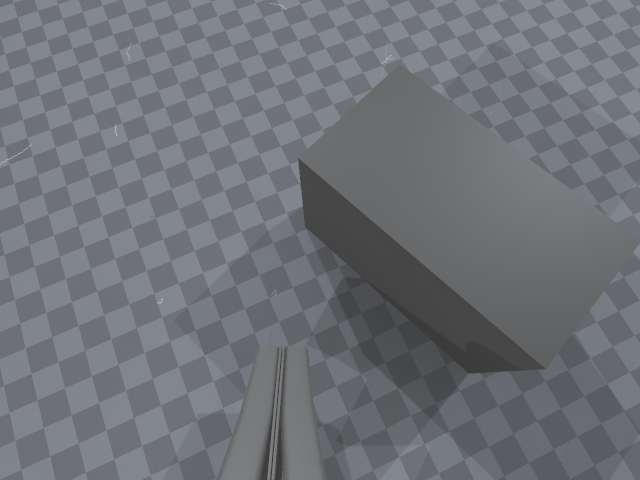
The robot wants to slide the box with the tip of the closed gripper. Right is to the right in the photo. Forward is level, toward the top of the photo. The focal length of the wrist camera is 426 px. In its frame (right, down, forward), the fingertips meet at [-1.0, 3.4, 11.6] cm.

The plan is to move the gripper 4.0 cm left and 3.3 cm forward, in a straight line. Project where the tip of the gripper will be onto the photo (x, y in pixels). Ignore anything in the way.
[153, 248]

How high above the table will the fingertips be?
1.8 cm

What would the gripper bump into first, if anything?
Nothing
